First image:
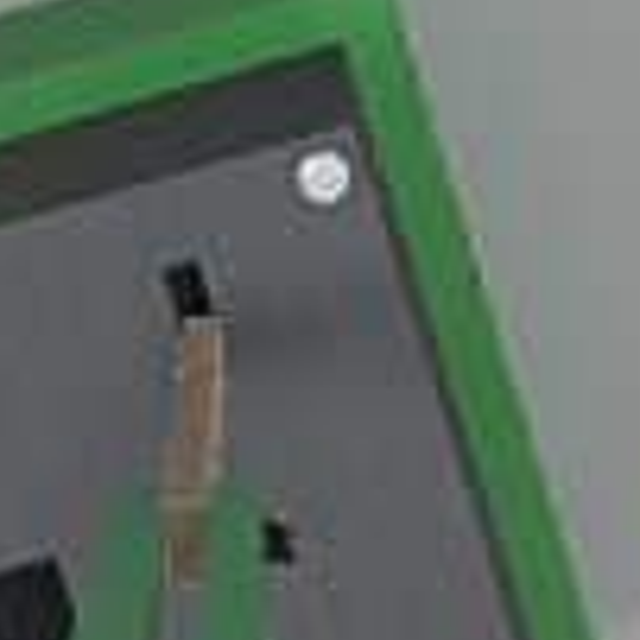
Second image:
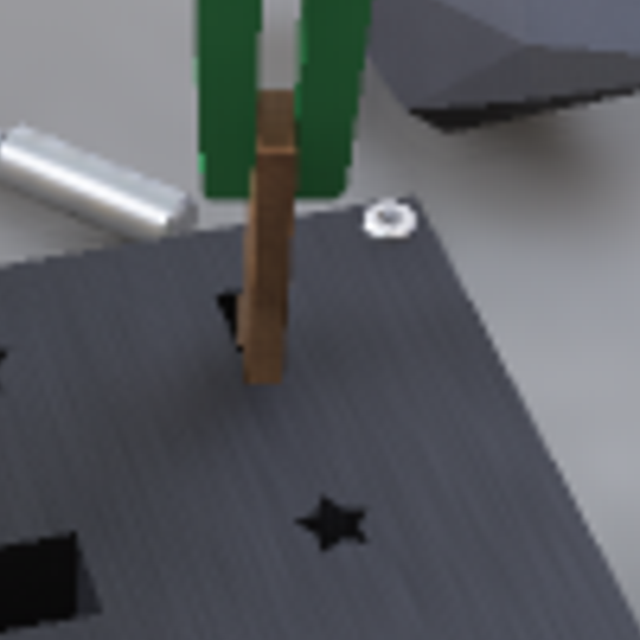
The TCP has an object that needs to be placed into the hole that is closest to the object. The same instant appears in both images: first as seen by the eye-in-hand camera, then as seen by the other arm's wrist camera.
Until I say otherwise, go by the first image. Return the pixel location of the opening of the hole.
(191, 301)

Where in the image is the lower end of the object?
(204, 351)

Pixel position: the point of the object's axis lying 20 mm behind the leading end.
(196, 442)

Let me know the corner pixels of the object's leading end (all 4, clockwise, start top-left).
(188, 319), (215, 318), (220, 383), (193, 384)

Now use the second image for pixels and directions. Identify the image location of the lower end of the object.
(261, 354)

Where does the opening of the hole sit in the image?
(246, 319)

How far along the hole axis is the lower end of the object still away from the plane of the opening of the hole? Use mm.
0.5 mm

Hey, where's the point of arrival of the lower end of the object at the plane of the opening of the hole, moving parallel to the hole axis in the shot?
(260, 357)

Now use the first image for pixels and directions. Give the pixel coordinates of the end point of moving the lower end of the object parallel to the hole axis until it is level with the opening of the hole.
(204, 349)

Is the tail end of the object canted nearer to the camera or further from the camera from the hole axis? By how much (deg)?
4.6° further

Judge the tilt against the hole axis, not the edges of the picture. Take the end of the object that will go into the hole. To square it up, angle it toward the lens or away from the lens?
Away from the lens

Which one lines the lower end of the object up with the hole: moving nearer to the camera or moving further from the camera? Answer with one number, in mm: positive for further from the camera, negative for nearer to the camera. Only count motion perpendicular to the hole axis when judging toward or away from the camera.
-6.3

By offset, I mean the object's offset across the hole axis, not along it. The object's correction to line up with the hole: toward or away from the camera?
Toward

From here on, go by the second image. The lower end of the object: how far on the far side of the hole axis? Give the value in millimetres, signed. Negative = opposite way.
-6.6

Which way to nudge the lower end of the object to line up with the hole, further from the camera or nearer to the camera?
Further

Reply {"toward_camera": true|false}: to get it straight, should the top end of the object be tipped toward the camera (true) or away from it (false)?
{"toward_camera": false}

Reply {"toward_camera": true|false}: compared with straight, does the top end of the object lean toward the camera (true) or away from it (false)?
{"toward_camera": true}
